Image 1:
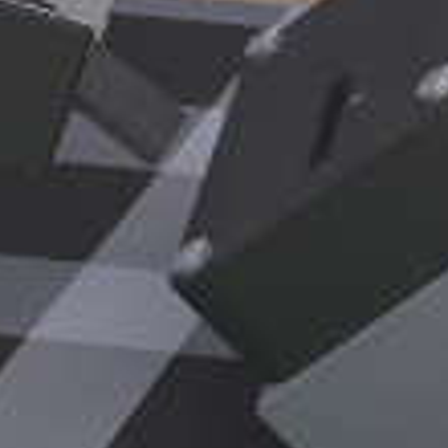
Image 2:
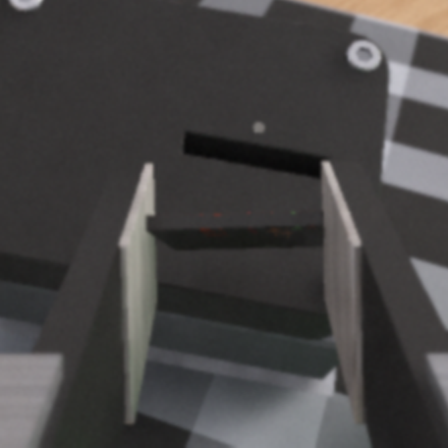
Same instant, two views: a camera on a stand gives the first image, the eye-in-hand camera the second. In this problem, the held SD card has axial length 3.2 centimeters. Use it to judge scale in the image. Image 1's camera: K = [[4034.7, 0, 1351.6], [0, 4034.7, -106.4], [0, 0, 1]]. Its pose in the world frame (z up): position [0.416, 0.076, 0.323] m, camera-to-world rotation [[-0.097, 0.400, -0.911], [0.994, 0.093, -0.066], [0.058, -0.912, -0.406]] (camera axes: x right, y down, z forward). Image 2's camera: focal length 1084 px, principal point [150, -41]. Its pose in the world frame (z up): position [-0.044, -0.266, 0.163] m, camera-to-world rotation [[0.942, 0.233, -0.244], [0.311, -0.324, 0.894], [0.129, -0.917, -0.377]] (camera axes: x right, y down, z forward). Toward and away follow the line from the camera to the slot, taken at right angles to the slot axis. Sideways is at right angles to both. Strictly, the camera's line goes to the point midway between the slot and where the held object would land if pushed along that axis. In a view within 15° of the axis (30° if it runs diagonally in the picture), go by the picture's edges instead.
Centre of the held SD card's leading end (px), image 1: [170, 141]
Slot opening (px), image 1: [328, 121]
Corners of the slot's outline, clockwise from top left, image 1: [330, 86], [353, 70], [327, 157], [303, 174]
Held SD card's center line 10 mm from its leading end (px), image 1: [112, 94]
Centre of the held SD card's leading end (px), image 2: [249, 242]
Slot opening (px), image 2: [254, 155]
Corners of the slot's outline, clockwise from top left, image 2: [185, 131], [328, 157], [326, 179], [181, 153]
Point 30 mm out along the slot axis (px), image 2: [275, 89]
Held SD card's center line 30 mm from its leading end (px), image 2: [234, 222]
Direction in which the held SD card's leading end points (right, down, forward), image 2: [0.15, 0.33, 0.93]
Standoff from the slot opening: 11 mm
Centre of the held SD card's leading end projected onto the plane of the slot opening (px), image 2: [242, 259]
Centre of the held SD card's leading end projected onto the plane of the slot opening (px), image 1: [223, 196]
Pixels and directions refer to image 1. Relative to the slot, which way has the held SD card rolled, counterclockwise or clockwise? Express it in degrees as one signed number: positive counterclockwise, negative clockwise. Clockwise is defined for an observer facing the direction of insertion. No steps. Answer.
10
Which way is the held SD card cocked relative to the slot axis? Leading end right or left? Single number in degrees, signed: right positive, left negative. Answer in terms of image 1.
7
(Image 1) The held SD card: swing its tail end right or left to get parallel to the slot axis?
Right
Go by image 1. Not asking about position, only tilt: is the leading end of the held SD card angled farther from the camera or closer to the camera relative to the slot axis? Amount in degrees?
Closer, 12 deg
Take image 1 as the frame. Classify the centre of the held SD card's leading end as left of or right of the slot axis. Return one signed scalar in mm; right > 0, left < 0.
-17
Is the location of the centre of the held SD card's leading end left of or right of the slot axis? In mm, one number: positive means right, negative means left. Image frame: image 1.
-17
